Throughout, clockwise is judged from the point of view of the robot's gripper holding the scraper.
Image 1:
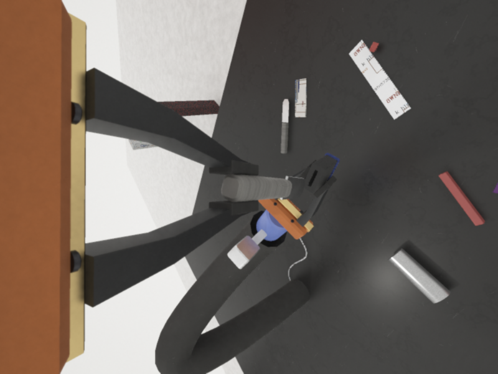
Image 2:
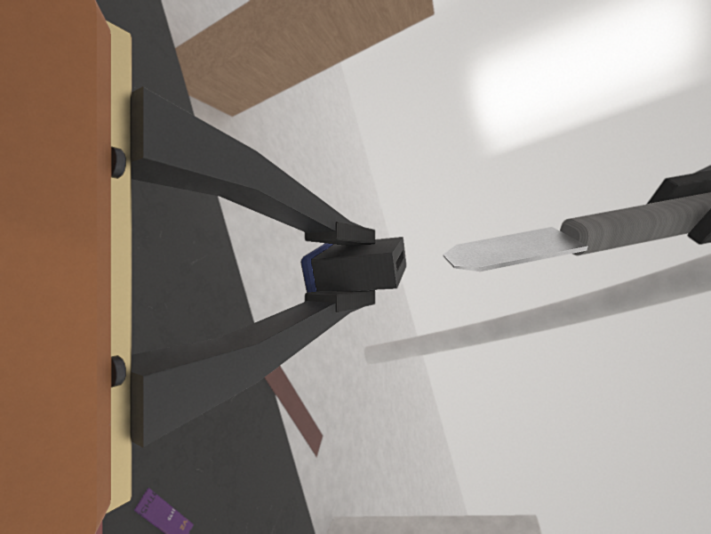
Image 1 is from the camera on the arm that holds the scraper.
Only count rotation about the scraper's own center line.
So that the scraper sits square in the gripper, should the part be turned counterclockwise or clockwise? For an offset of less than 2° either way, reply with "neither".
counterclockwise

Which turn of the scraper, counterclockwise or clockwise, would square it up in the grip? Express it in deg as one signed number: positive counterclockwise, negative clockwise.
16
